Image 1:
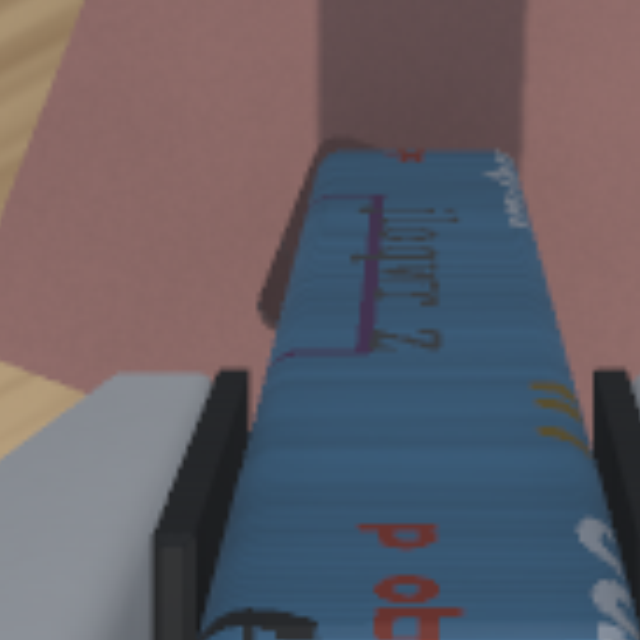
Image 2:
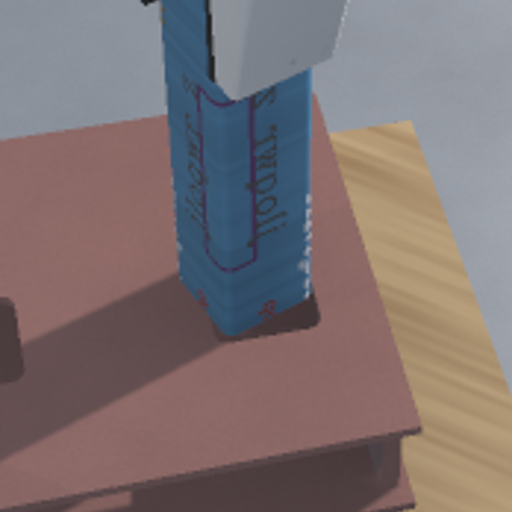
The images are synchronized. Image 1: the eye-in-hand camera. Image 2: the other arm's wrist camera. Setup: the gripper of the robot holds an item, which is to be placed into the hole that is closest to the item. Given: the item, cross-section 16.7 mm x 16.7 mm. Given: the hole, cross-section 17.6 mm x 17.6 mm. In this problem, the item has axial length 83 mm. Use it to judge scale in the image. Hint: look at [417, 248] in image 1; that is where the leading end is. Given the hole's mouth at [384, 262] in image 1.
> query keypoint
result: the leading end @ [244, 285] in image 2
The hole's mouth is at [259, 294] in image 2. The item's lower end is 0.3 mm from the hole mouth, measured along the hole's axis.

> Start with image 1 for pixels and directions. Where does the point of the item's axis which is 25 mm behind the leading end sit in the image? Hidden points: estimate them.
[417, 343]
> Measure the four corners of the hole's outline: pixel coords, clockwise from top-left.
[324, 127], [520, 202], [445, 396], [249, 322]
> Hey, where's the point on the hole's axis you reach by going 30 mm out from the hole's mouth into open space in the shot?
[371, 381]
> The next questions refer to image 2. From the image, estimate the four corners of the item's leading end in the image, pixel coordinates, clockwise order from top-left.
[178, 275], [259, 235], [311, 295], [229, 338]
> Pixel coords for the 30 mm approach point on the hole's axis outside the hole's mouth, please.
[257, 170]
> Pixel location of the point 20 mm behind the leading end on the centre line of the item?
[241, 203]
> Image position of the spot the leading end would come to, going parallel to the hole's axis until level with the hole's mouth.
[244, 286]
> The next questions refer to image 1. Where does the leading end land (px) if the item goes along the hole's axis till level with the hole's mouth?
[417, 247]
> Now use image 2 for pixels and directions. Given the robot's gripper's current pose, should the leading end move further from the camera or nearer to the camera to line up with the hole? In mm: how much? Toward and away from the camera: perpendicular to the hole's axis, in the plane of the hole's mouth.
2 mm nearer
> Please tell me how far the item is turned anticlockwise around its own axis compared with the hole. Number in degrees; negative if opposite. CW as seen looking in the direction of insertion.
21
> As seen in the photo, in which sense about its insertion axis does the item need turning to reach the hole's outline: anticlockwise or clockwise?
clockwise
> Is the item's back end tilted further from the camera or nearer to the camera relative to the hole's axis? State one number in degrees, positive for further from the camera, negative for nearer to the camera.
1
